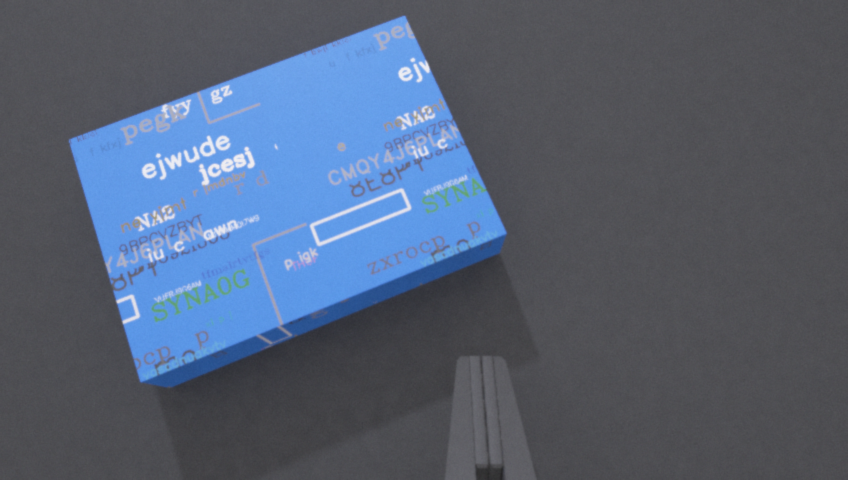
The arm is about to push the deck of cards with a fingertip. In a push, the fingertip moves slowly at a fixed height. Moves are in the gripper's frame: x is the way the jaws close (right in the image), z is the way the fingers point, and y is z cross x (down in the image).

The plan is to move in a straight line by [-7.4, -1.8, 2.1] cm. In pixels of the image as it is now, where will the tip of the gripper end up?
[151, 240]

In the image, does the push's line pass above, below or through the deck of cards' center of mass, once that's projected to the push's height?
Below it

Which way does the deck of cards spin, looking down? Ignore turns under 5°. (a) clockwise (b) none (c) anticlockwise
a
